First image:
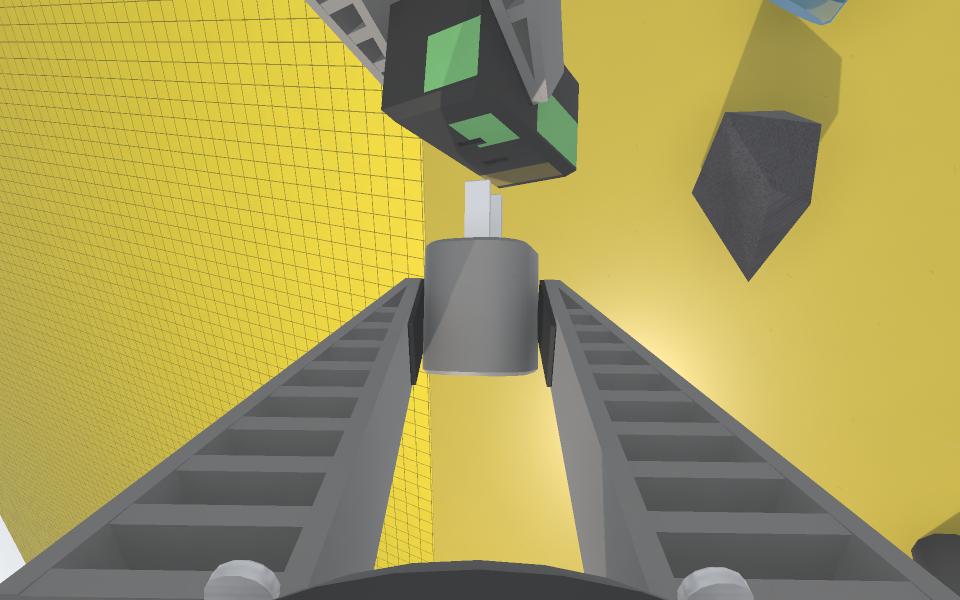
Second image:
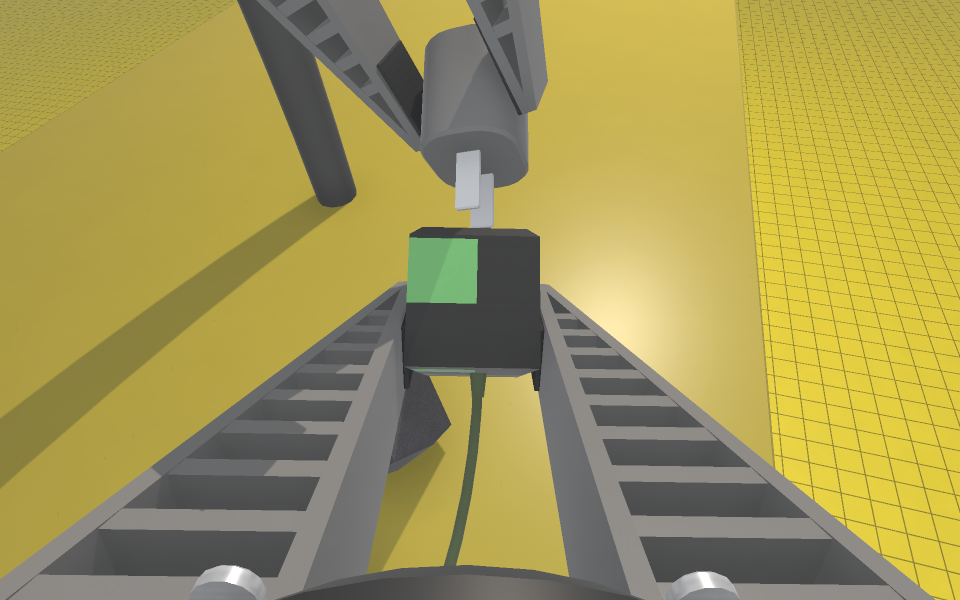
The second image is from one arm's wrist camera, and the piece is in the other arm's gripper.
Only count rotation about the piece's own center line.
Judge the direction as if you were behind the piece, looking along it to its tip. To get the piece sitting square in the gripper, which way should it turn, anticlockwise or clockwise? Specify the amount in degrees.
15° clockwise
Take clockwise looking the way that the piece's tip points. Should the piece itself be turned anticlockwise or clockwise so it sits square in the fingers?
clockwise
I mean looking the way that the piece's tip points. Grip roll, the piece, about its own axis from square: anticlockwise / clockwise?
anticlockwise
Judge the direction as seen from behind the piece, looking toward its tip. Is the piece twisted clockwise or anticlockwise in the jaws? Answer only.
anticlockwise
